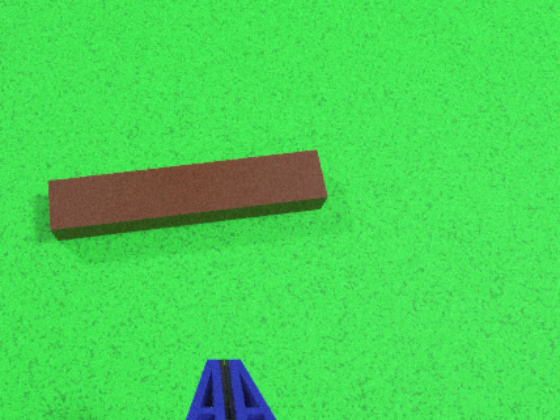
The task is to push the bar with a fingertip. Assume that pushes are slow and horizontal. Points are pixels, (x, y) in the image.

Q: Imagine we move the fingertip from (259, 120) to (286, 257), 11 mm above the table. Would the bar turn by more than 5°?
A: Yes
